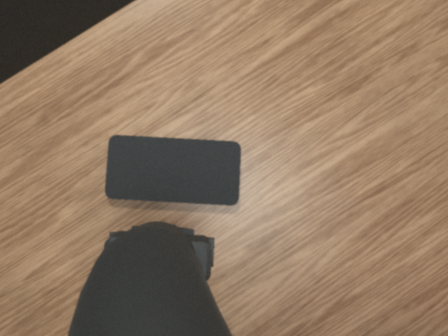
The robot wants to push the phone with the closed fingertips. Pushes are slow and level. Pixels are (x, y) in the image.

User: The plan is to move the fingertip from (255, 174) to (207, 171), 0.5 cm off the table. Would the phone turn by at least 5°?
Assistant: No
